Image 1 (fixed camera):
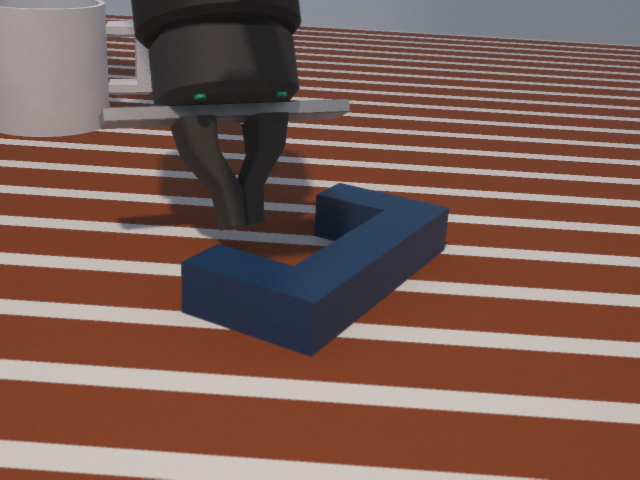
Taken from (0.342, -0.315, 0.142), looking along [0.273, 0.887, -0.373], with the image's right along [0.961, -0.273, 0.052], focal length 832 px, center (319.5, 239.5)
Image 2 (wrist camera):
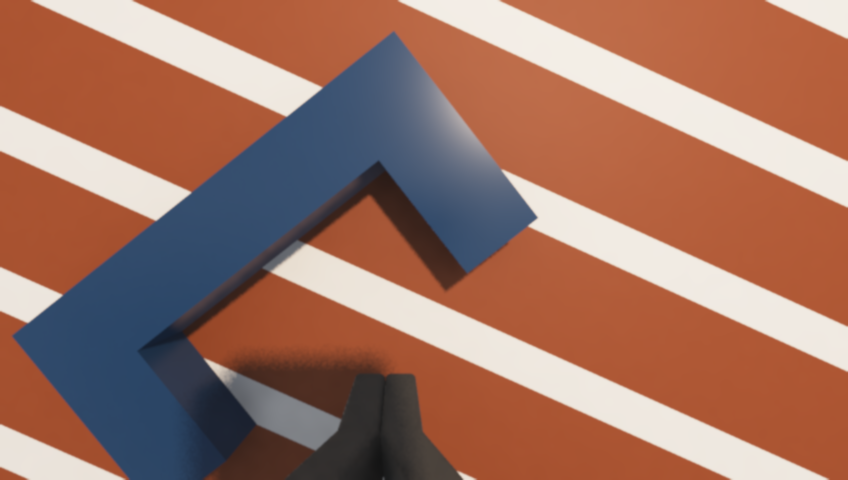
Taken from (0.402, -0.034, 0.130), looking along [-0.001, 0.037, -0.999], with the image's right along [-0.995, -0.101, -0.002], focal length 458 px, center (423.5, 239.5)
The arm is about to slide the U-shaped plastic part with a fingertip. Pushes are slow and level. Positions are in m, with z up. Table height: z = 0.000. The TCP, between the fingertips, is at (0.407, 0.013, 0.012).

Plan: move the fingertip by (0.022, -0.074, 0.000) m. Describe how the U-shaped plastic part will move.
It slides, and turns counterclockwise by about 20° (seen from above).

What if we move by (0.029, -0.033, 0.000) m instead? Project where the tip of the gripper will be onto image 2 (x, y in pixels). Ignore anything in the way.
(287, 265)

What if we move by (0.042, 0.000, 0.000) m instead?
(225, 386)

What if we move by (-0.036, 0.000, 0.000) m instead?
(524, 416)

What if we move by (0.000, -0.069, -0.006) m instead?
(414, 141)

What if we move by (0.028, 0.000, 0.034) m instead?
(221, 460)
